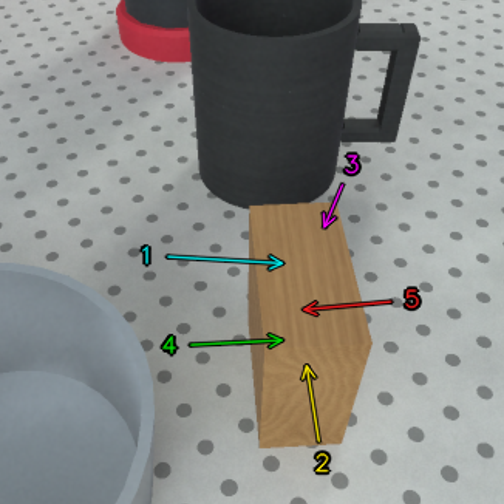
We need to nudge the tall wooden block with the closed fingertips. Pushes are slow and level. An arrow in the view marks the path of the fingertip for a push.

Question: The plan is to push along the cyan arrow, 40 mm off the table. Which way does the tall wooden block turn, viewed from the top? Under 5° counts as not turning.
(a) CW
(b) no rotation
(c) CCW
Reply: a
